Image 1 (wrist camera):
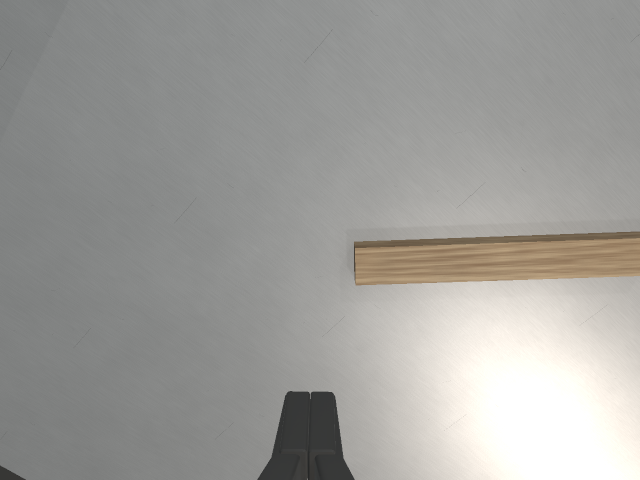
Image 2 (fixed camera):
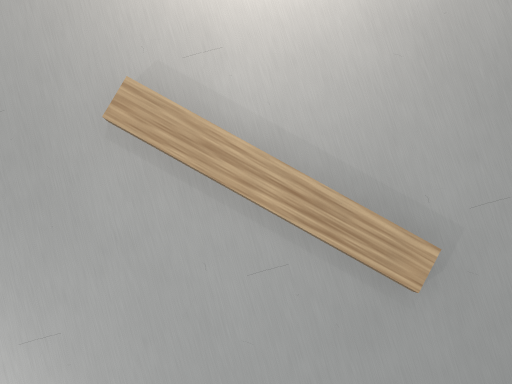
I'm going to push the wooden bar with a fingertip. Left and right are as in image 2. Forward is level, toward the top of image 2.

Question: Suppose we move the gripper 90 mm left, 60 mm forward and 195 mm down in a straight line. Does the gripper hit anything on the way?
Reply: Yes
